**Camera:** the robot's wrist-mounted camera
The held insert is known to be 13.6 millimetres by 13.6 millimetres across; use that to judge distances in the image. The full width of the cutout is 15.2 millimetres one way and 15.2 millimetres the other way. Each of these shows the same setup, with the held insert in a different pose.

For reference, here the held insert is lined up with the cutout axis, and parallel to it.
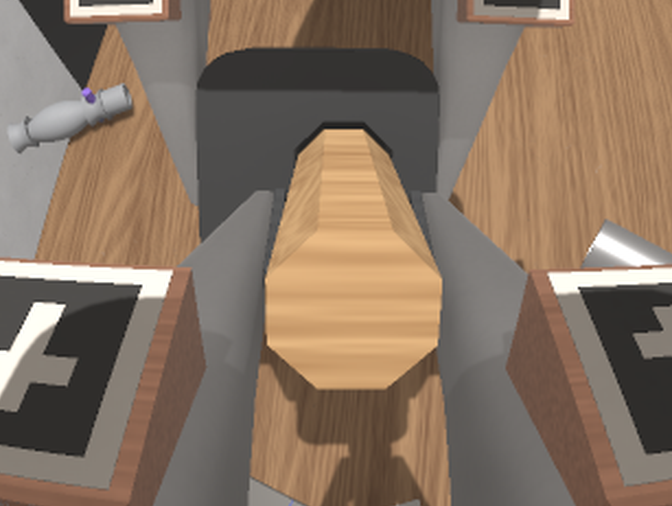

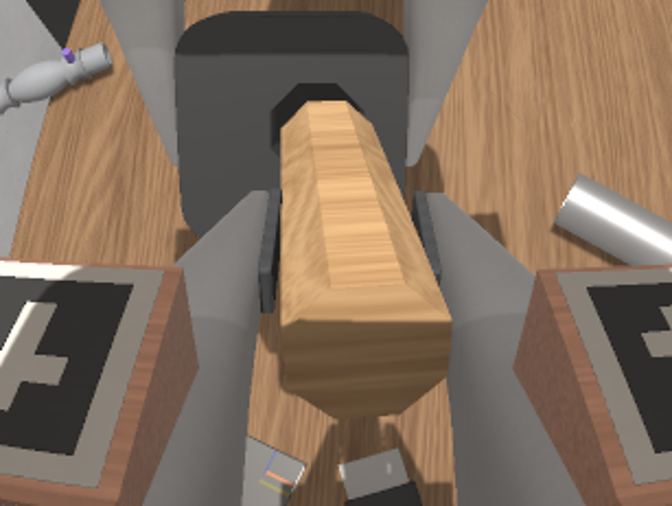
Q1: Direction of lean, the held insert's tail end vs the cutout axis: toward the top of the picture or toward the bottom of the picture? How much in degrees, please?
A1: 6° down
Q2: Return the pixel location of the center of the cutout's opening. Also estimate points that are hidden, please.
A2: [317, 130]
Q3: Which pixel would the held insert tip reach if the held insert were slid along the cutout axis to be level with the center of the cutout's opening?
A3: [326, 132]

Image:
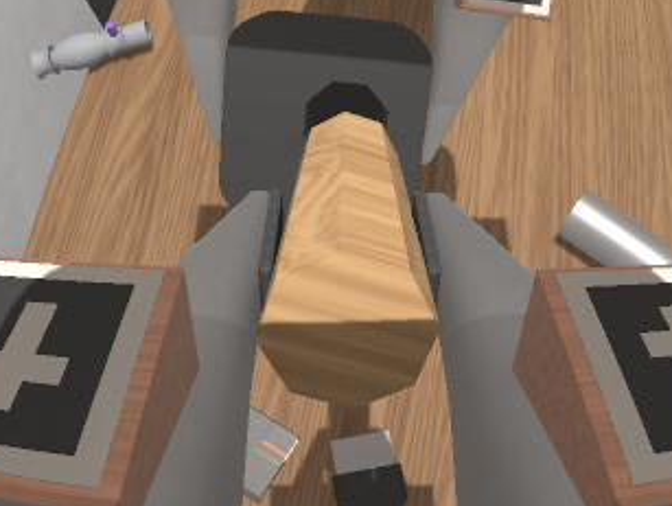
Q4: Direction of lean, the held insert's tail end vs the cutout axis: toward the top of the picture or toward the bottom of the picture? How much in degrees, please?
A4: 0°
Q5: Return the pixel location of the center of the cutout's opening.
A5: [345, 123]
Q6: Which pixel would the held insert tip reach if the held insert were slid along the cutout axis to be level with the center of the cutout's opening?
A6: [349, 125]
